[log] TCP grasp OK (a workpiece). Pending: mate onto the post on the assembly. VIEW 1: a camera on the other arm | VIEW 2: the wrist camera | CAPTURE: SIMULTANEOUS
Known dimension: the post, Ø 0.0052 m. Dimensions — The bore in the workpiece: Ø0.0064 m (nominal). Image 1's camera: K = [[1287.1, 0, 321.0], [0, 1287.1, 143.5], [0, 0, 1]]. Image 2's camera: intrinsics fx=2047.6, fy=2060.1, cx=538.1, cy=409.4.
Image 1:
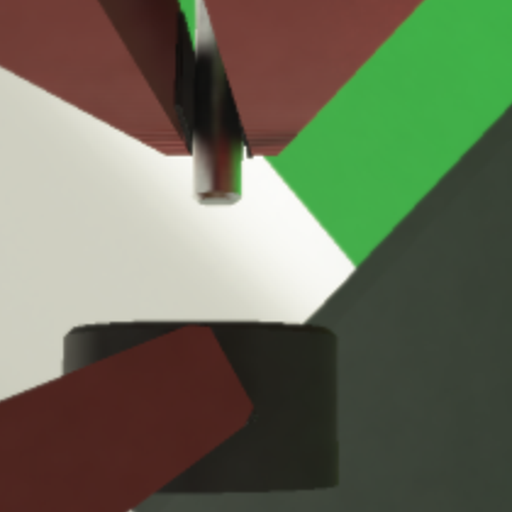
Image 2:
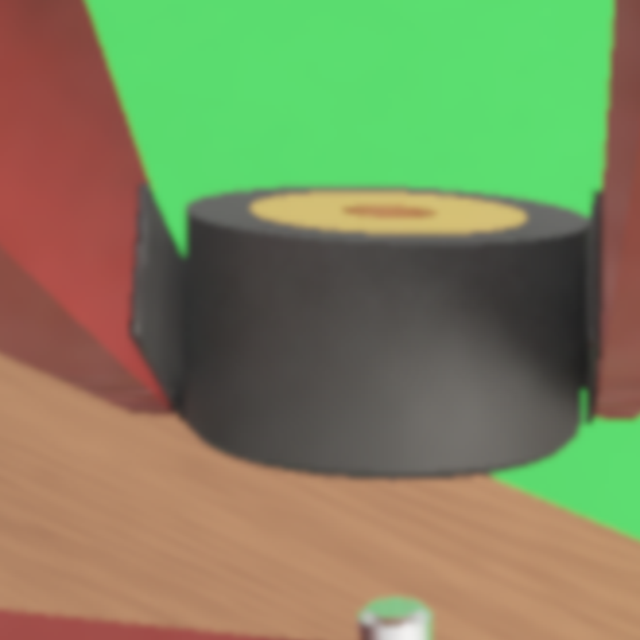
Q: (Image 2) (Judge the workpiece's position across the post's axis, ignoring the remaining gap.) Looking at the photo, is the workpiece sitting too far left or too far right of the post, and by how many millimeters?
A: Too far left, 0.7 mm
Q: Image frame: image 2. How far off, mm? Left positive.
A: 0.7 mm
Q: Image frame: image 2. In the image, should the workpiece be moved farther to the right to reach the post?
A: Yes
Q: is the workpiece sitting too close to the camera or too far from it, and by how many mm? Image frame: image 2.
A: too close to the camera, 1.2 mm
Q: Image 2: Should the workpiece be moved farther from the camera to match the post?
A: Yes
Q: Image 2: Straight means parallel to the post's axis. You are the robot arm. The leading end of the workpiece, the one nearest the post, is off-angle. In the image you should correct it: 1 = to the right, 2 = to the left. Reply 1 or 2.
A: 1
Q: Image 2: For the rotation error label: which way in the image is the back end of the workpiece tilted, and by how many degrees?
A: Right, 1.9°
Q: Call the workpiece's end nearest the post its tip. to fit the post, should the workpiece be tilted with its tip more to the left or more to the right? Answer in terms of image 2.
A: right
